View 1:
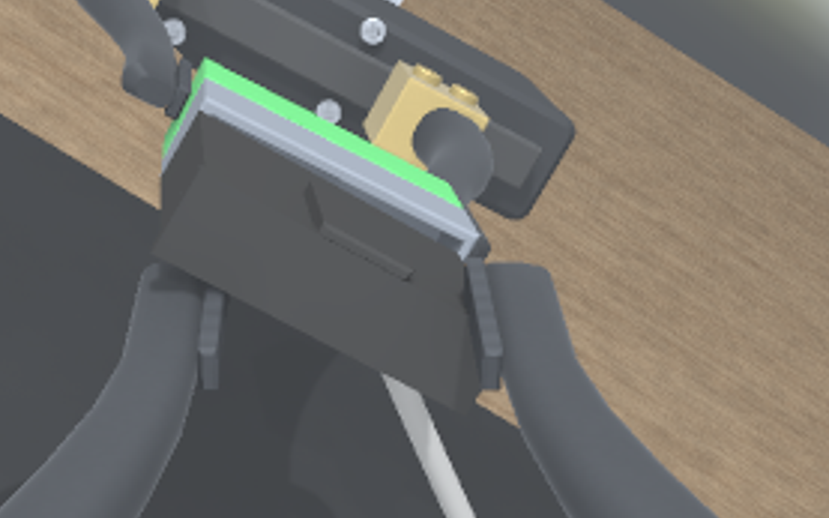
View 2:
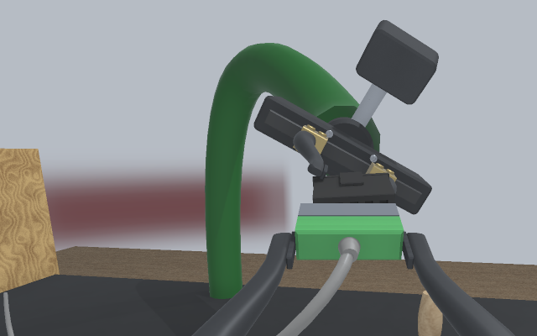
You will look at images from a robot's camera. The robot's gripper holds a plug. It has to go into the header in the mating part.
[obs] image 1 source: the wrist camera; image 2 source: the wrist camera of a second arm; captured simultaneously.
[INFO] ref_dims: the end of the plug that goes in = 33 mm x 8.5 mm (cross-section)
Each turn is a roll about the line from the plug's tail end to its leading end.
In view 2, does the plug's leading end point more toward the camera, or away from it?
toward
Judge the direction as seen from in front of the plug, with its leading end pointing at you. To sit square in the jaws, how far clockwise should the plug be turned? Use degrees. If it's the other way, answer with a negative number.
31
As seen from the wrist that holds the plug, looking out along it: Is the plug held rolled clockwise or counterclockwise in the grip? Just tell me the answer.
clockwise
